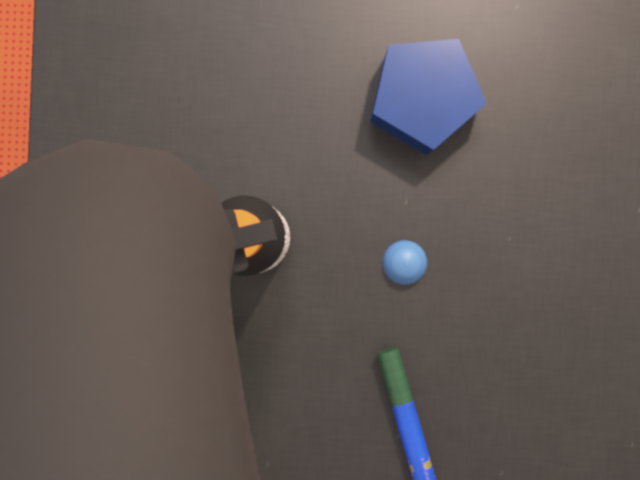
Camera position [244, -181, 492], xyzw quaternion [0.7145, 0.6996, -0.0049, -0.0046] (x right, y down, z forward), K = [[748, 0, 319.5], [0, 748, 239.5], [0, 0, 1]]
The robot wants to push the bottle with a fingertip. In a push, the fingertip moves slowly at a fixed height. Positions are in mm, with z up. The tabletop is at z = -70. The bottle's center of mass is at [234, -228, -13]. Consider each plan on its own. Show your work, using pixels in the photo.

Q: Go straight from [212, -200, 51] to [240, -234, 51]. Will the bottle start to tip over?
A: Center of mass: [249, 236]
Path: [287, 195] to [230, 243]
The push is 121 mm up, and the edge of the base is 25 mm past the center of mass.
Tipping takes table friction over about 0.2, and most tables have more.
Answer: Yes.

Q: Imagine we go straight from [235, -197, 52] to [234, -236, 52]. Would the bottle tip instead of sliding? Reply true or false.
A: Center of mass: [249, 236]
Path: [292, 234] to [226, 235]
The push is 122 mm up, and the edge of the base is 25 mm past the center of mass.
Tipping takes table friction over about 0.2, and most tables have more.
Answer: true
